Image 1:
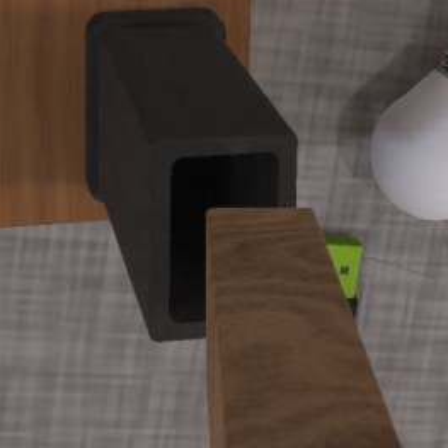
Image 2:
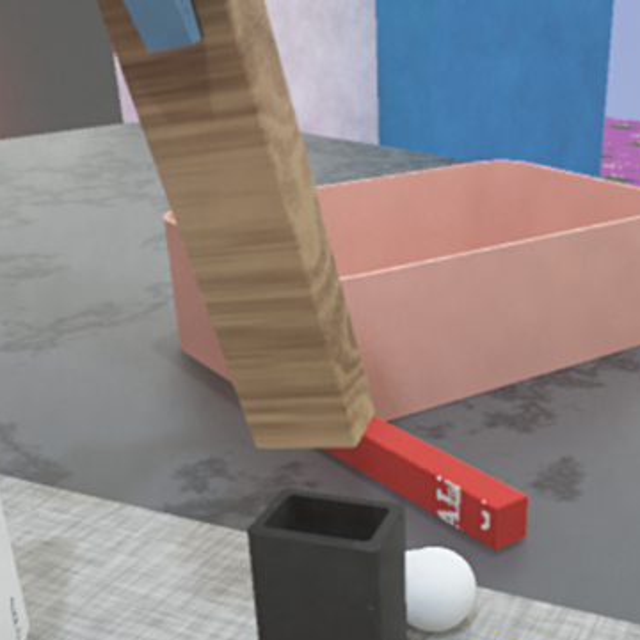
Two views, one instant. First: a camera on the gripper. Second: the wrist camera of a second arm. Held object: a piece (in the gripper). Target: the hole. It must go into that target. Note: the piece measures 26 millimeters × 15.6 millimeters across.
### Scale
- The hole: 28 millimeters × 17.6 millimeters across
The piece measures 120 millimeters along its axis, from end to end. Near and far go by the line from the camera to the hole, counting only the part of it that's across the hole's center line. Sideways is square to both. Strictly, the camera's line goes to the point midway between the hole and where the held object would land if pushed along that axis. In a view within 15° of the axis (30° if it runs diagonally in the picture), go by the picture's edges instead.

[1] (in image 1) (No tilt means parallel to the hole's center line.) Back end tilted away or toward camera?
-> toward

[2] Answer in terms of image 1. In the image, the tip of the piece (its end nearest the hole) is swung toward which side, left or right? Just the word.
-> right

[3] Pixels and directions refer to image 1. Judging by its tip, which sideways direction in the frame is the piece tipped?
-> Right

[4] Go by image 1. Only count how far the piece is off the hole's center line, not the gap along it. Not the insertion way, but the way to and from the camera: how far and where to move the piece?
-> 1 mm farther from the camera

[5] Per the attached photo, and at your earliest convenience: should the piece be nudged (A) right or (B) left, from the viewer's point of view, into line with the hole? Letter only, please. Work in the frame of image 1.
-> B
